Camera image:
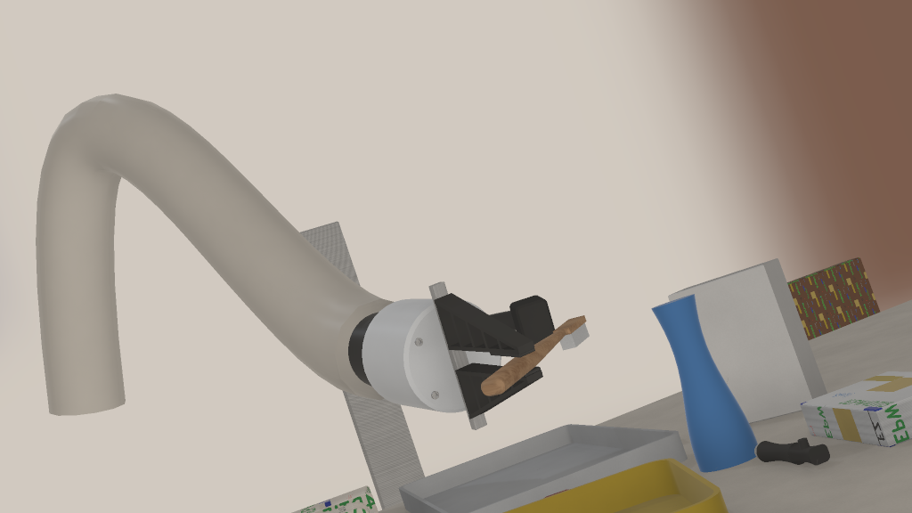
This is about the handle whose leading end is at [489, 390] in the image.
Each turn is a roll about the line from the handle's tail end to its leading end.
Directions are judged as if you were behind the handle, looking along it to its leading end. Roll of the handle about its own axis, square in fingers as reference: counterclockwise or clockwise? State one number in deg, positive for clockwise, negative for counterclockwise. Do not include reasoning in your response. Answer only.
5

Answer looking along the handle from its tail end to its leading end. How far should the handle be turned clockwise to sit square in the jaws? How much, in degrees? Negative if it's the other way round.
-5
